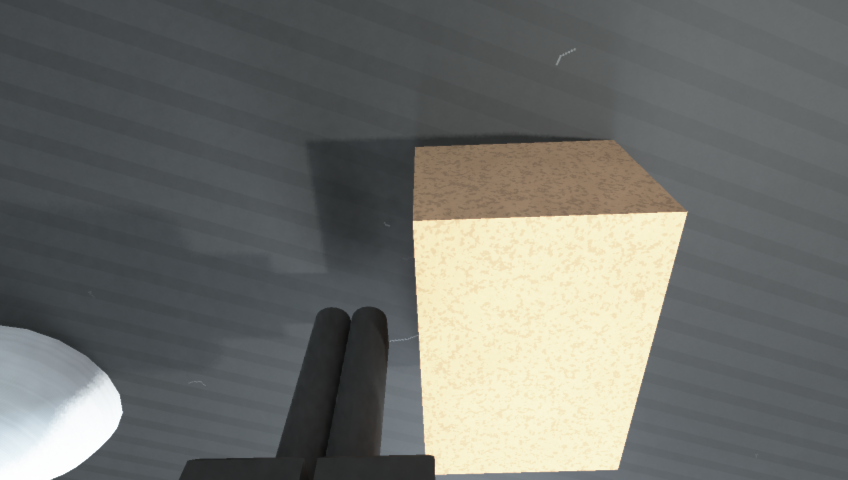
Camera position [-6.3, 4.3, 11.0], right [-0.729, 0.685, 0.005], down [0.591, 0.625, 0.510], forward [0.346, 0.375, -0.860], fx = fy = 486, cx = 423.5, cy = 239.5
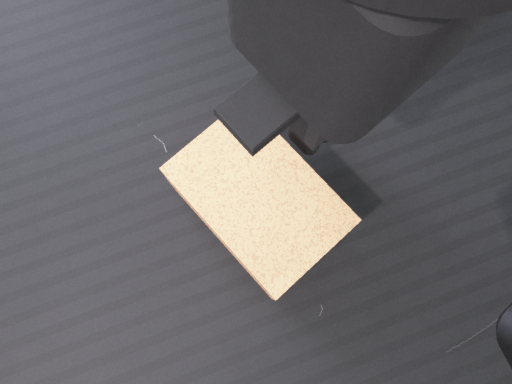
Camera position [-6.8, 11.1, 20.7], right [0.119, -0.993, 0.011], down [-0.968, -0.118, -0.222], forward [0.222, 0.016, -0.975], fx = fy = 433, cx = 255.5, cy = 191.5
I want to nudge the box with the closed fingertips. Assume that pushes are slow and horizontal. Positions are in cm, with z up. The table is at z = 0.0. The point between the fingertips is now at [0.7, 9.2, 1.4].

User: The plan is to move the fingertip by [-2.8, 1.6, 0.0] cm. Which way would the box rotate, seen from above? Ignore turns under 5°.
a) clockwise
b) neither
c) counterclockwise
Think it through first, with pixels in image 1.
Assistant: The push goes from [353, 332] to [475, 309].
In image 1, it goes mostly right.
The center of mass is at [518, 311]. Projected to the push's height, it's at [515, 300].
The push's line passes through the center of mass.
Pushing right, through the center of mass, slides it with almost no turn.
Answer: b
